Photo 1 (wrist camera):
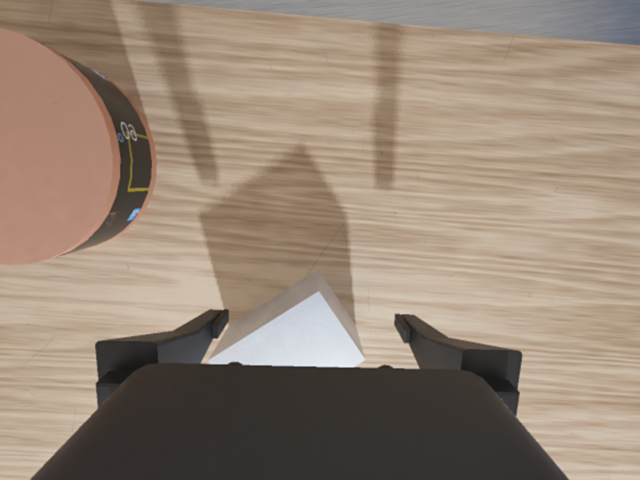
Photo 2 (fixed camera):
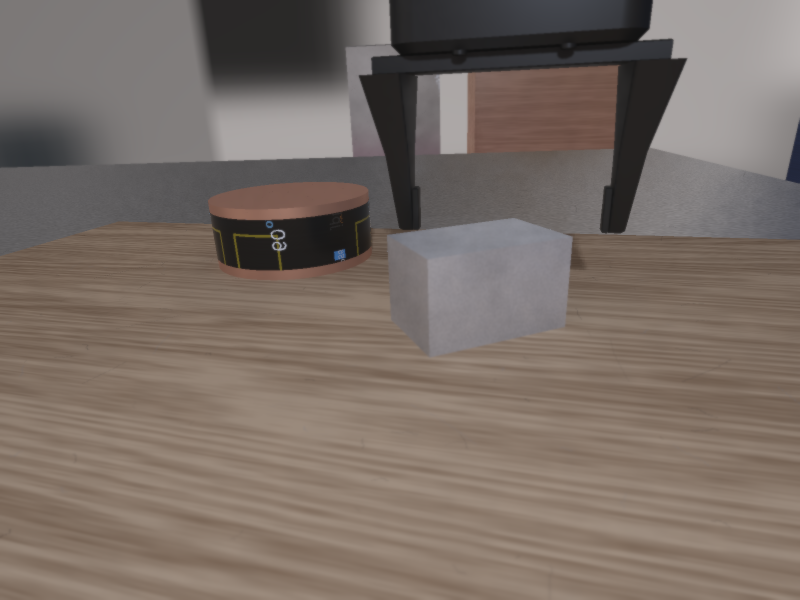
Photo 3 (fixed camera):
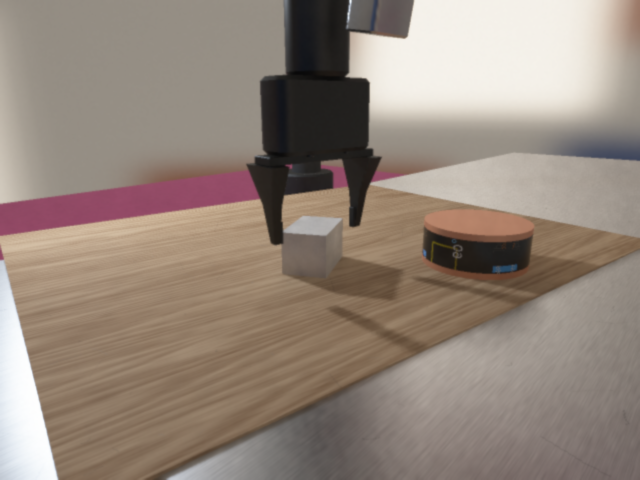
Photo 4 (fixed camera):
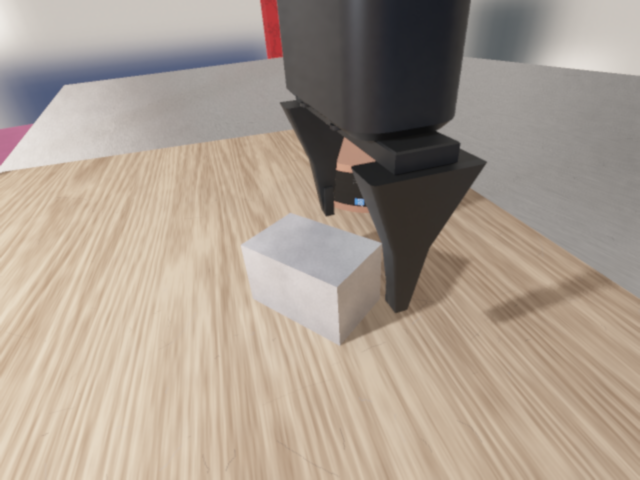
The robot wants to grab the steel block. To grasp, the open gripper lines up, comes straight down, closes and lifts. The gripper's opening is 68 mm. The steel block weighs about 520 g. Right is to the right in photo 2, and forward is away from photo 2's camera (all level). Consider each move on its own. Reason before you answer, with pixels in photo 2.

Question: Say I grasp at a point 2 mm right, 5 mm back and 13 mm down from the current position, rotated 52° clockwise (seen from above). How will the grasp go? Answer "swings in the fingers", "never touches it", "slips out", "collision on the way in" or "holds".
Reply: Open fingertips: (467, 246) and (576, 293)
Their height above the table: 18 mm
Way in: clear.
The fingers overlap it by 15 mm from their tips.
Width at the pads: 35 mm
Once gripped, the pads press on it head-on.
Weight: about 520 g
Center of mass: (475, 280), 19 mm horizontally from the middle of where it's gripped
The pads can hold that.
Answer: holds

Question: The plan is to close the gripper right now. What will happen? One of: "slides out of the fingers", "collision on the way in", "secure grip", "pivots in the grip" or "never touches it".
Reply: Open fingertips: (420, 228) and (600, 231)
Their height above the table: 32 mm
Way in: clear.
The fingers overlap it by 2 mm from their tips.
They meet a corner or a slope.
That's too steep for friction to hold.
Answer: slides out of the fingers

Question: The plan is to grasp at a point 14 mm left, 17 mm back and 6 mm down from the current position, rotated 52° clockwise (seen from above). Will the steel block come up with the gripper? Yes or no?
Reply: Open fingertips: (432, 240) and (537, 288)
Their height above the table: 25 mm
Way in: clear.
The fingers overlap it by 9 mm from their tips.
Width at the pads: 35 mm
Once gripped, the pads press on it head-on.
Weight: about 520 g
Center of mass: (475, 280), 1 mm horizontally from the middle of where it's gripped
The pads can hold that.
Answer: Yes
